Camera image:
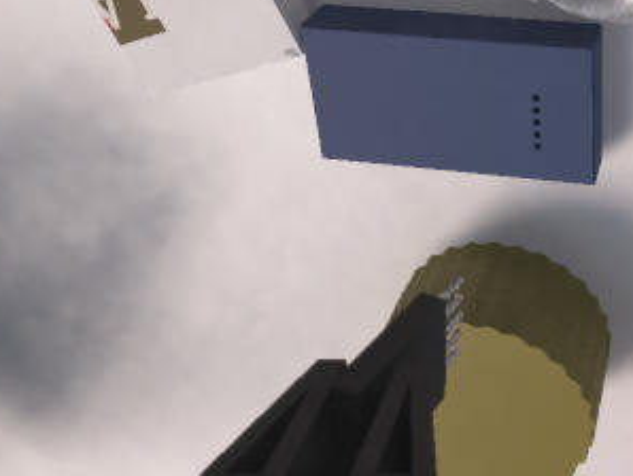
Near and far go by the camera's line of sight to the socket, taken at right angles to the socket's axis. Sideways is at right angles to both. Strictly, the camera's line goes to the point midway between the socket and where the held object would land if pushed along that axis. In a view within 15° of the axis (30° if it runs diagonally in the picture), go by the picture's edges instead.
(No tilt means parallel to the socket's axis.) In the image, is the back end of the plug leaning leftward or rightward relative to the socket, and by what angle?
Leftward, 15°

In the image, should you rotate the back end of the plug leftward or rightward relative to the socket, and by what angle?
Rightward, 15°

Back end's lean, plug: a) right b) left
b

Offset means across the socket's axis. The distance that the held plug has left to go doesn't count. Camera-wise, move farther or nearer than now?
Nearer

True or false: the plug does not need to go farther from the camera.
True

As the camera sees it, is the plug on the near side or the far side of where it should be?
the far side

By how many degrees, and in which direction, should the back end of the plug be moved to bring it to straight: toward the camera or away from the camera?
6°, away from the camera
